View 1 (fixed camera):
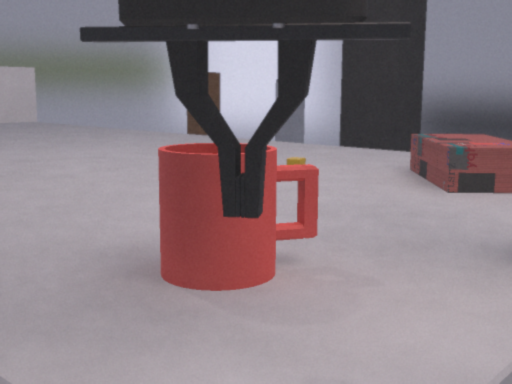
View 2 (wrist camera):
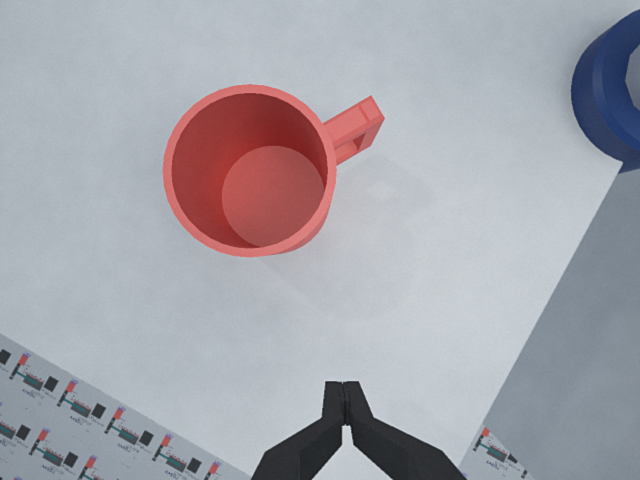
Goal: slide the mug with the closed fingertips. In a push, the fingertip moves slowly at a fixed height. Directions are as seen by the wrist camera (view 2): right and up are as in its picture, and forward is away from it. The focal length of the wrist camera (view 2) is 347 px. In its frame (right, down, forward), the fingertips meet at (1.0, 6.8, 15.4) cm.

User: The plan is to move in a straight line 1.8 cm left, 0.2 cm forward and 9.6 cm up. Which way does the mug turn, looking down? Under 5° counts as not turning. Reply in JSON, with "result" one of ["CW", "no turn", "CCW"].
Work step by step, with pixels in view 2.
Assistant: The push goes from (342, 392) to (301, 177).
In view 2, it goes mostly up.
The center of mass is at (276, 182). Projected to the push's height, it's at (269, 172).
The push's line passes right of the center of mass.
Pushing up, right of the center of mass, turns it counterclockwise.
Answer: {"result": "CCW"}

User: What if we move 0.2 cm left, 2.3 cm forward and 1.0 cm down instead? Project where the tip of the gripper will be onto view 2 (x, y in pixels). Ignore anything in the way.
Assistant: (334, 392)

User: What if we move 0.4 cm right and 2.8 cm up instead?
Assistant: (350, 330)

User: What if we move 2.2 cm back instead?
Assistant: (345, 418)
